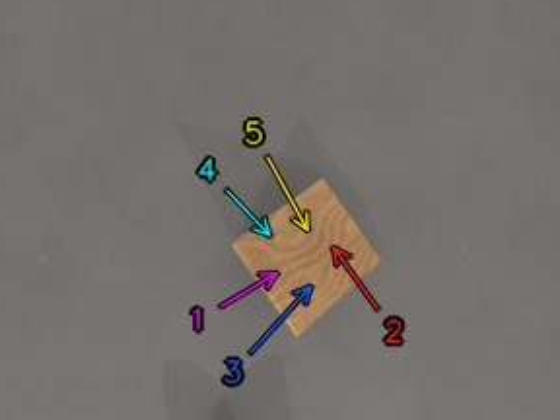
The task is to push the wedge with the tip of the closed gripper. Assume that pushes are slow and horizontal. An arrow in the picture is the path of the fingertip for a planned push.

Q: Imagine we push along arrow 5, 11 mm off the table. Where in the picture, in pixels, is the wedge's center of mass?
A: (296, 261)

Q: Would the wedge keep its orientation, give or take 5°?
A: No
